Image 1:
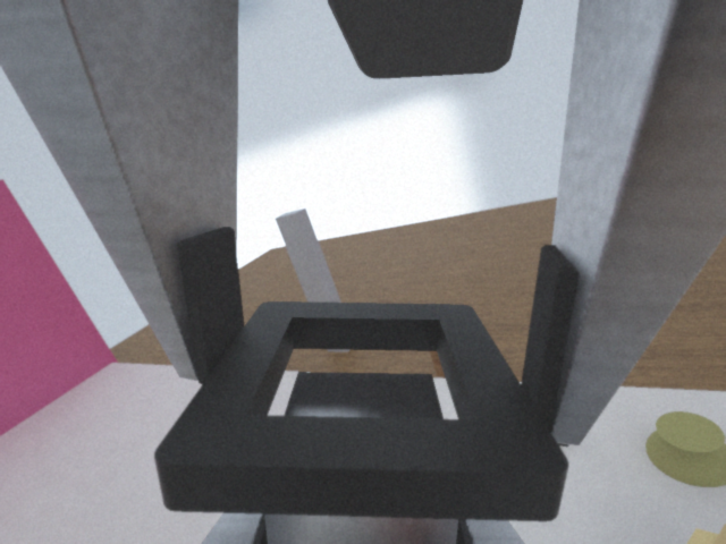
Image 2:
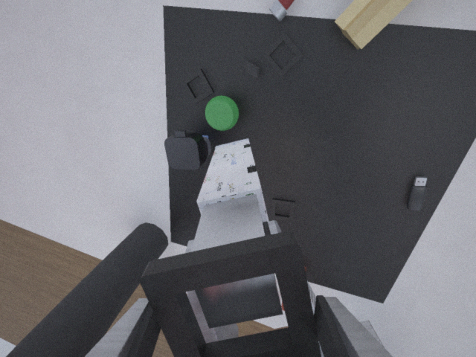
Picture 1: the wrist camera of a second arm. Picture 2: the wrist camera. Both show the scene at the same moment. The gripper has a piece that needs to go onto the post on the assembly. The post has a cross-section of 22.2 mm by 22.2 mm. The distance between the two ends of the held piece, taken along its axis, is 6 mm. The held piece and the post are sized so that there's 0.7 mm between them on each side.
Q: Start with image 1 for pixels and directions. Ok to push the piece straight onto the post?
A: Yes. It's lined up and straight, so push it straight on.

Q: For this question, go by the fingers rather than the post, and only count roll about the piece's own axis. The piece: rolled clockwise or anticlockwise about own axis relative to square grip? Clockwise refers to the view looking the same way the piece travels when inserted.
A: Anticlockwise

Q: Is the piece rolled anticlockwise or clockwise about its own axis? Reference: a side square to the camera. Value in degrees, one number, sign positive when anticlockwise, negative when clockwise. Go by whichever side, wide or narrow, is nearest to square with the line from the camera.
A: -1
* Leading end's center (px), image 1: [363, 393]
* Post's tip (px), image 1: [363, 417]
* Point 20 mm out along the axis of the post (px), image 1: [363, 281]
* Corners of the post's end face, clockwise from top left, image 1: [298, 371], [432, 373], [461, 487], [261, 482]
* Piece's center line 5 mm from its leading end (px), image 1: [363, 361]
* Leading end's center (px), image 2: [236, 303]
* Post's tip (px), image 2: [236, 292]
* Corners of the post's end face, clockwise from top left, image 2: [186, 268], [267, 251], [283, 314], [209, 328]
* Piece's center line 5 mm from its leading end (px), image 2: [236, 319]
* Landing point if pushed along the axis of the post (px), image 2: [236, 292]
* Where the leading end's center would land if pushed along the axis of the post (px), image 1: [363, 417]
